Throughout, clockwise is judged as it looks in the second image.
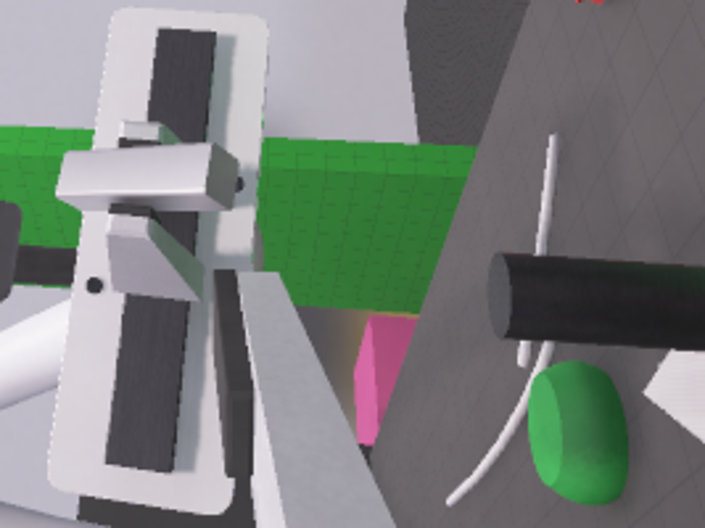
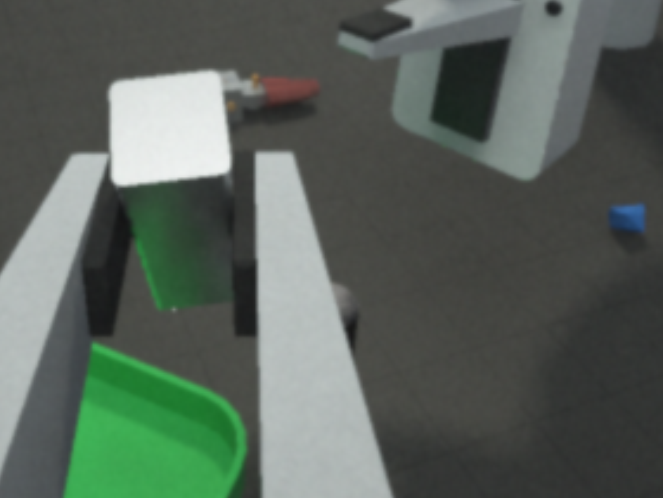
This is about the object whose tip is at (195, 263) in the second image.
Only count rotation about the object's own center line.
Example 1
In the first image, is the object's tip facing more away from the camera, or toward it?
Toward

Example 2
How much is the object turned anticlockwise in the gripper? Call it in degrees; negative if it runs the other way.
6.6
